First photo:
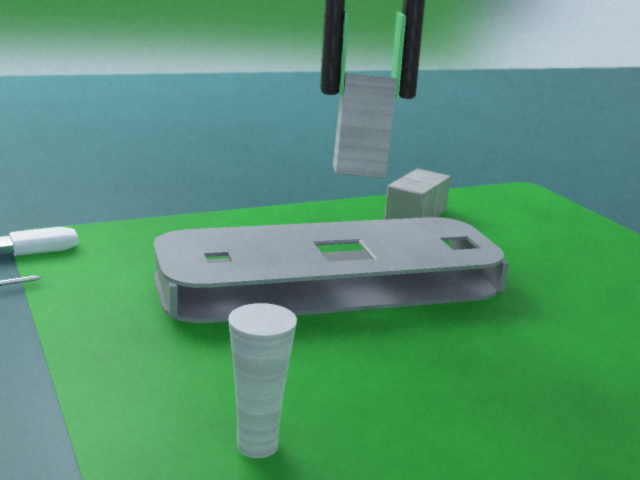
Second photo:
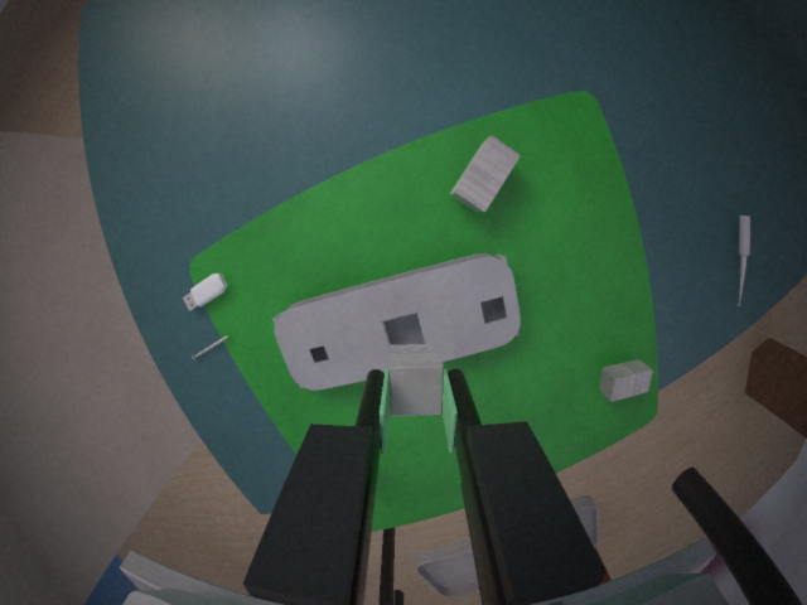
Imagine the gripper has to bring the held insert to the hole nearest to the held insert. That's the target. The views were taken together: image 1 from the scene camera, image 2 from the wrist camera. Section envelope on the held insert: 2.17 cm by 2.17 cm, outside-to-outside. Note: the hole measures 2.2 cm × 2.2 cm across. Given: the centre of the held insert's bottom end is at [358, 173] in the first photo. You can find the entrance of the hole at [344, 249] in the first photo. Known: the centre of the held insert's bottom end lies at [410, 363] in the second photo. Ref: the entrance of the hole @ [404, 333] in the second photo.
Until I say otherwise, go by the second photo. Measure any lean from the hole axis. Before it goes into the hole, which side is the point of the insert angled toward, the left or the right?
It's angled toward the left.
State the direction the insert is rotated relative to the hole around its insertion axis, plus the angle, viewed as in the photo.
clockwise, 15°
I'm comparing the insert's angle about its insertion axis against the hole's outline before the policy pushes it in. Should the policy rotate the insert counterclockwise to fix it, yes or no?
Yes.
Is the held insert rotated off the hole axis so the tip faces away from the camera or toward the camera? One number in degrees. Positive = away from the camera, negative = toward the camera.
10
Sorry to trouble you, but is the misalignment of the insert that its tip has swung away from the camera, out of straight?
Yes
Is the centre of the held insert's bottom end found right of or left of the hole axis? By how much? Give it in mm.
right, 3 mm
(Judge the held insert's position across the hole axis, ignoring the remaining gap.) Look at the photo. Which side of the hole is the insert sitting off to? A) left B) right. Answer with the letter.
B
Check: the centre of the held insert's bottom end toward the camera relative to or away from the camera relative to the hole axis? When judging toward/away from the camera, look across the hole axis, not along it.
away
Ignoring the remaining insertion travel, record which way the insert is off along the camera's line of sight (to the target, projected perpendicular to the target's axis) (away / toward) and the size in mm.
Away, 3 mm
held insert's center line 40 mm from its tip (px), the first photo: [368, 82]
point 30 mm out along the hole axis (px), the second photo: [404, 353]
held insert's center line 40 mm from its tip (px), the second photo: [416, 389]
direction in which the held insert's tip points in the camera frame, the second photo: [-0.04, -0.08, 1.00]
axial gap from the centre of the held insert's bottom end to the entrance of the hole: 38 mm
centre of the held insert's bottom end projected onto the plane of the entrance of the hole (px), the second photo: [409, 337]
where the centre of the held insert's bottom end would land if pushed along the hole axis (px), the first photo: [351, 252]
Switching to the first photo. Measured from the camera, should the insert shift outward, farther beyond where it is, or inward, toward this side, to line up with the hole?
Outward
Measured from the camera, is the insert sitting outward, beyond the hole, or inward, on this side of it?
Inward
